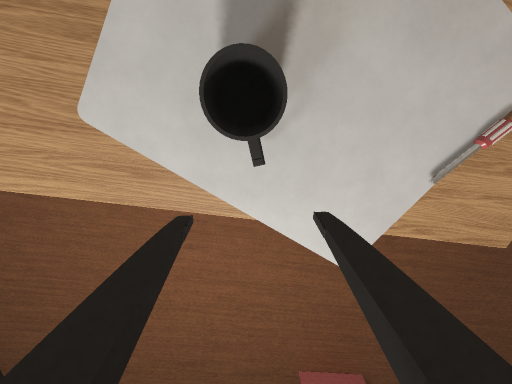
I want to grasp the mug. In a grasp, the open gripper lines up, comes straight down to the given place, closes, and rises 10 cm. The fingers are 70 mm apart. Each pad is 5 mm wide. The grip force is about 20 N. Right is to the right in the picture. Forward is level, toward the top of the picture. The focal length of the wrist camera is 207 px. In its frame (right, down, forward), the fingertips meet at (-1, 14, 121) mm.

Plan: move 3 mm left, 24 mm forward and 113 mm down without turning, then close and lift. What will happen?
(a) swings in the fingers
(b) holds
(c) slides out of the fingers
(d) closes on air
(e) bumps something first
b

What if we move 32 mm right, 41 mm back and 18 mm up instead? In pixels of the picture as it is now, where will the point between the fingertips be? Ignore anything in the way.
(308, 293)

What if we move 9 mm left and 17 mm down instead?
(238, 203)

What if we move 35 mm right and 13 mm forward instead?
(316, 194)

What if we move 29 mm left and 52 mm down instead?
(216, 185)

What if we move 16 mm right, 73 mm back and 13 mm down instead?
(274, 291)

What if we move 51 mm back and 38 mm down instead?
(253, 247)

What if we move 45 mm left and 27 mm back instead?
(182, 255)

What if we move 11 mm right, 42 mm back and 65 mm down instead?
(263, 221)
